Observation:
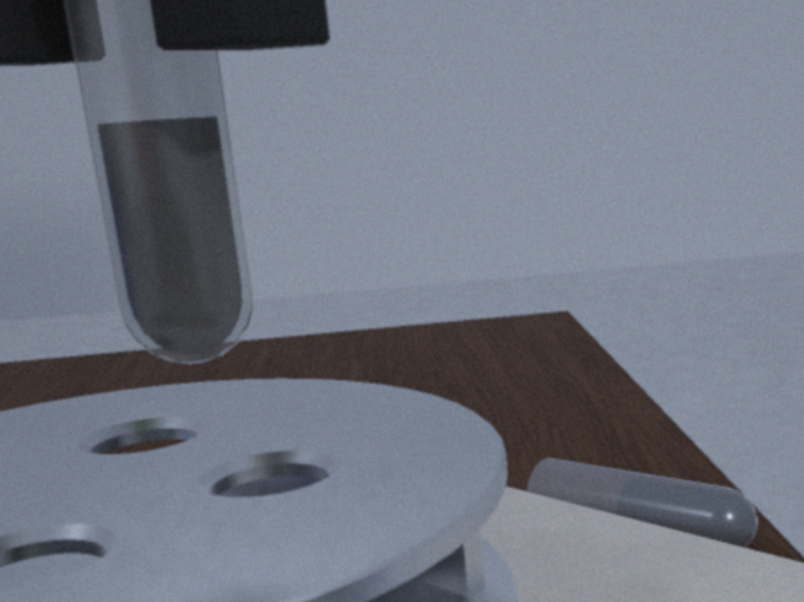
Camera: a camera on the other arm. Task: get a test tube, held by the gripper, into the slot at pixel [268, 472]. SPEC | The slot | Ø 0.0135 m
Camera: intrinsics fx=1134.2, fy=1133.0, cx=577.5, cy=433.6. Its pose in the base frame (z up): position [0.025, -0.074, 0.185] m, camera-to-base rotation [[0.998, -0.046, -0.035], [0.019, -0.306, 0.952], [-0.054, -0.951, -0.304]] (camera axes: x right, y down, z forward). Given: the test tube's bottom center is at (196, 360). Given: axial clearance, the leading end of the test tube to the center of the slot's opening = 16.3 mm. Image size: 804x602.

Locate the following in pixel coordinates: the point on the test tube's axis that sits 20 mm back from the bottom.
(164, 162)
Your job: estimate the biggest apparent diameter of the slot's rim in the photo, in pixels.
120
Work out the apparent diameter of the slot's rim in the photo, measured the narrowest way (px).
36
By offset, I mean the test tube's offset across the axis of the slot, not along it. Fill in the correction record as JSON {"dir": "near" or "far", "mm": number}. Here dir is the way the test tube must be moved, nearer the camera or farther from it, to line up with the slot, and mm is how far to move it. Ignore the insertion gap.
{"dir": "far", "mm": 10}
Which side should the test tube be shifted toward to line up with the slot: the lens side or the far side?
the far side
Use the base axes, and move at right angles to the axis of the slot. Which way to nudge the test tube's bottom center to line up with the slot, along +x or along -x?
+x
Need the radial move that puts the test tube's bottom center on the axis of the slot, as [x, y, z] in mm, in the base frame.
[2.2, 10.9, 0.0]
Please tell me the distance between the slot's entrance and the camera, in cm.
13.7 cm
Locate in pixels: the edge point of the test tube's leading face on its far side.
(196, 357)
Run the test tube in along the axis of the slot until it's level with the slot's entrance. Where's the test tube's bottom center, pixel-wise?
(220, 507)
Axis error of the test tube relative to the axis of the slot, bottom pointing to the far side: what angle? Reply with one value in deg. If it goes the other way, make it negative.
0
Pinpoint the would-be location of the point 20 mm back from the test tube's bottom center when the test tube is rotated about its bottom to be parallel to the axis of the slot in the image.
(164, 162)
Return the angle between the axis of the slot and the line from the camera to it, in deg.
72
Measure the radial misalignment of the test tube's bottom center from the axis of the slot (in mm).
11
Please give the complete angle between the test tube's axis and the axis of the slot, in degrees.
0
